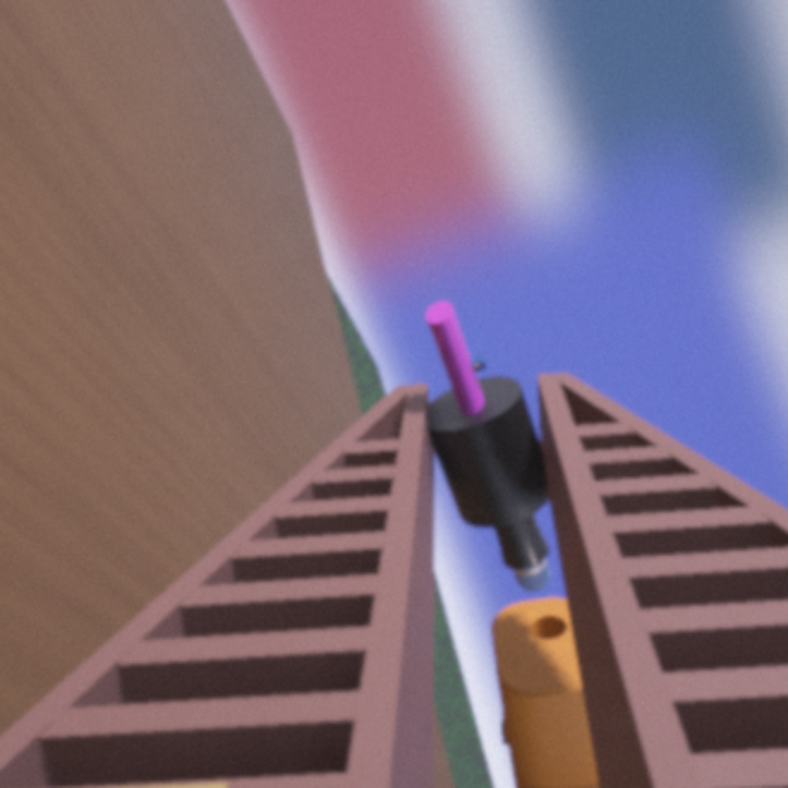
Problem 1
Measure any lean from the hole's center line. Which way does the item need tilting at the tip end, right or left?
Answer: Left

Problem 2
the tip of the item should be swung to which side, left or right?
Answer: left

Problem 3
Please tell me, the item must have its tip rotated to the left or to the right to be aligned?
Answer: To the left.

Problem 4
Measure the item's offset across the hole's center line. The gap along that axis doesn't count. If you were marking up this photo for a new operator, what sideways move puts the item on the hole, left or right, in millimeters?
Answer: Right, 1 mm

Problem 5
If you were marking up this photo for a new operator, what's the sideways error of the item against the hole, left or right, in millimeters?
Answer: Left, 1 mm

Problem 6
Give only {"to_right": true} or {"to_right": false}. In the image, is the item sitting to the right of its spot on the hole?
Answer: {"to_right": false}
